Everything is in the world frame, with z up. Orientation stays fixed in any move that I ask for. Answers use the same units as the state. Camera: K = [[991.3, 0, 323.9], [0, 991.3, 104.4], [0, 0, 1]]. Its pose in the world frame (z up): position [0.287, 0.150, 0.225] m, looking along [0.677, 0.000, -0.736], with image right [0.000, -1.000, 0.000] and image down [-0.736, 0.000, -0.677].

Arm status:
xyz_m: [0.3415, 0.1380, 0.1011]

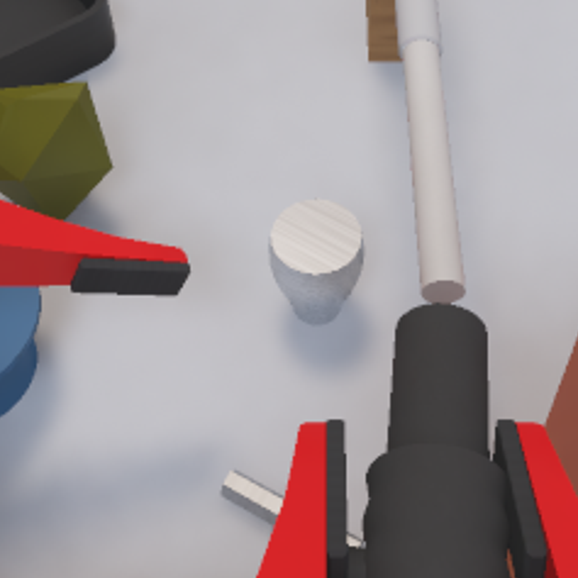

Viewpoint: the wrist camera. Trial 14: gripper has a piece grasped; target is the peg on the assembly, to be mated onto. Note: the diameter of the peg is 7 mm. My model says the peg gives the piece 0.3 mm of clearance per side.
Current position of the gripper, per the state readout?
[0.3415, 0.1380, 0.1011]
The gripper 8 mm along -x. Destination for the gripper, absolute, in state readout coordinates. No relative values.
[0.3335, 0.1380, 0.1011]
